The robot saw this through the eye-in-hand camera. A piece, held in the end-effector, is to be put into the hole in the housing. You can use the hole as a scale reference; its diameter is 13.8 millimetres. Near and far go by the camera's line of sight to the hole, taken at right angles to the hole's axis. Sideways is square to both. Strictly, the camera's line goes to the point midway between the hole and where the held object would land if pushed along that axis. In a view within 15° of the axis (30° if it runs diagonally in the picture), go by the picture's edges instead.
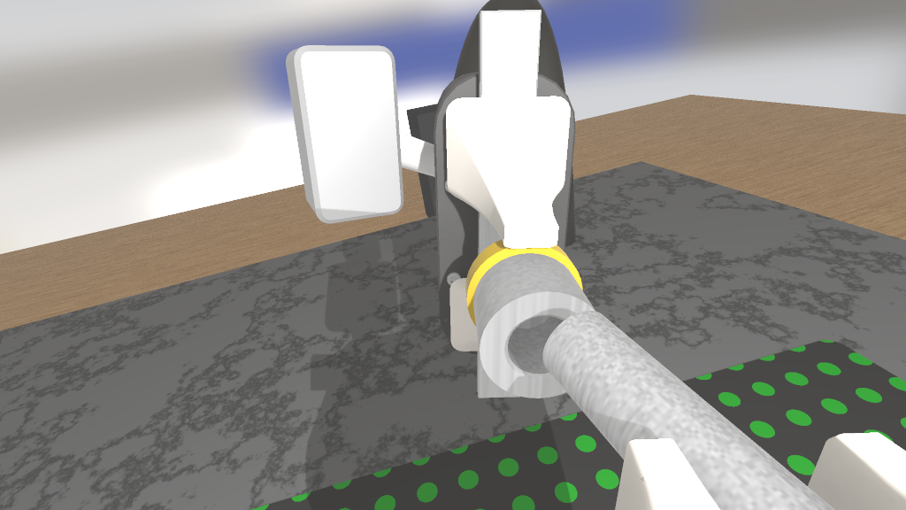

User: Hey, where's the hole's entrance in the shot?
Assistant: (542, 348)
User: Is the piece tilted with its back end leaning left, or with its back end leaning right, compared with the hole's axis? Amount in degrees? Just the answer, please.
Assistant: right, 17 degrees
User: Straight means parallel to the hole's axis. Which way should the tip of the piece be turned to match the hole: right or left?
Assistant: Right
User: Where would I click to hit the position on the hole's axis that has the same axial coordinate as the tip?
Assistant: (556, 386)
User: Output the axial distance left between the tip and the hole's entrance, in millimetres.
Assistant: 11.4 mm
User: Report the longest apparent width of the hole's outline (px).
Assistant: 69 px
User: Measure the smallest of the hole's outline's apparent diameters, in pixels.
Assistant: 57 px
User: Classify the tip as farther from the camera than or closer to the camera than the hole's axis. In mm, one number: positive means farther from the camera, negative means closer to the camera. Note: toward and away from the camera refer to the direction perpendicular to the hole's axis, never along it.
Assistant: -7.0
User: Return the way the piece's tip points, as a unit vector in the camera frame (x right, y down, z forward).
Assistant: [-0.38, -0.44, 0.82]
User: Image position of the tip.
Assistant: (576, 343)
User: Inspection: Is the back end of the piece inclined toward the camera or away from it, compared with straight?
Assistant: The back end is inclined 14° away from the camera.
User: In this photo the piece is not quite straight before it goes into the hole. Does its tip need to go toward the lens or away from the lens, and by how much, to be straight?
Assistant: Away from the lens, 14°
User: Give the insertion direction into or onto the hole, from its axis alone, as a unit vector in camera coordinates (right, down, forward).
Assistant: [-0.02, -0.39, 0.92]
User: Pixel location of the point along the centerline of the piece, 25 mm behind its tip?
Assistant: (702, 469)
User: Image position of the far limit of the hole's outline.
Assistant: (553, 373)
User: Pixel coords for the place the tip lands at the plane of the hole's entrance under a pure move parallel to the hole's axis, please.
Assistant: (559, 309)
